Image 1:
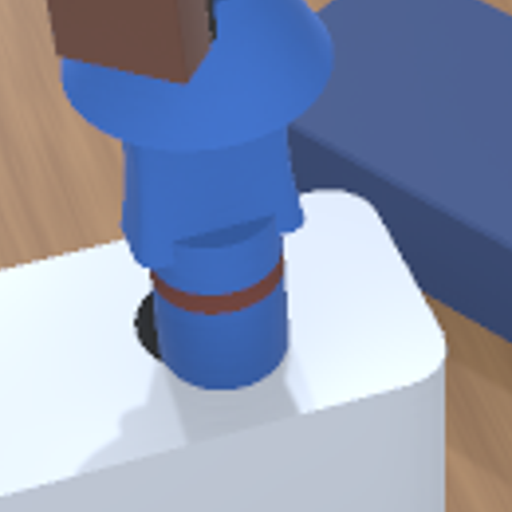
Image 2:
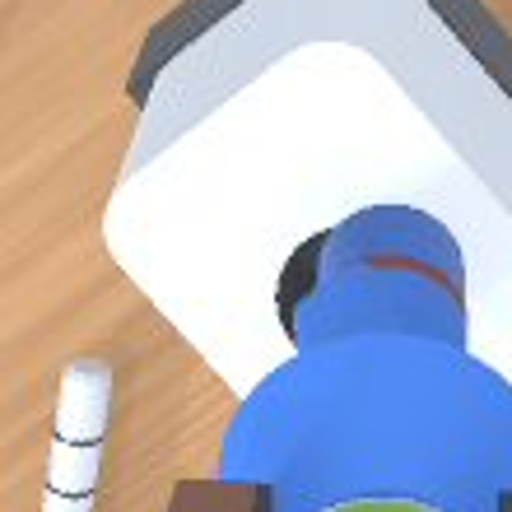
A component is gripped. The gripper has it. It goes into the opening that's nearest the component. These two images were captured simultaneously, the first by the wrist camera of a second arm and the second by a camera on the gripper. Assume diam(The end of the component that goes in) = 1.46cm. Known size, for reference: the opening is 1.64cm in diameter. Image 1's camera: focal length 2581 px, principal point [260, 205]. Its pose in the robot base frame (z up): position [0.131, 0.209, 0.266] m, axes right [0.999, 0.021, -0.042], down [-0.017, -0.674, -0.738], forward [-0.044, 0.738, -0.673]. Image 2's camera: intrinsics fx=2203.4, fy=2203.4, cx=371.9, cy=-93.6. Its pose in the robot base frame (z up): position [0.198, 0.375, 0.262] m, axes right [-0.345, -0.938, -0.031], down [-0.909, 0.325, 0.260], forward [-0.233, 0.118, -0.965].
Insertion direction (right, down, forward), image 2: [0.03, -0.26, 0.97]
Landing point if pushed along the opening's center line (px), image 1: [224, 346]
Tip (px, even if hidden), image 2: [390, 268]
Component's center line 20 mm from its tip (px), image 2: [388, 364]
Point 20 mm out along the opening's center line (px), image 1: [196, 187]
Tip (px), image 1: [224, 345]

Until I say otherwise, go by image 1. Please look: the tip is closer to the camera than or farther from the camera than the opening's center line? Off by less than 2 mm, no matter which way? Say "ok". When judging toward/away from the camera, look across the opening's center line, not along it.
Closer

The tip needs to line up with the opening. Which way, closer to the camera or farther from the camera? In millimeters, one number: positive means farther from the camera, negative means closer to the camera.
+4.5

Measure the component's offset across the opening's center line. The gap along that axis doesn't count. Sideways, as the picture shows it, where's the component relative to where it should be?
Too far right

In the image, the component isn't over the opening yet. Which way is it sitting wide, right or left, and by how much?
Right, 1.7 mm
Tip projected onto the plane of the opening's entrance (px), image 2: [390, 267]

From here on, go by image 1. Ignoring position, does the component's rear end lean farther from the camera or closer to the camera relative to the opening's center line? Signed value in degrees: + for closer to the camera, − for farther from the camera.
0

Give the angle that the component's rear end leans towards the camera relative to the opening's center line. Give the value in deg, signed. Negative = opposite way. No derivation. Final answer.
0
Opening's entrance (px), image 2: [357, 299]
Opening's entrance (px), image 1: [207, 319]
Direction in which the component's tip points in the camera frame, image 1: [0.06, 0.73, 0.68]
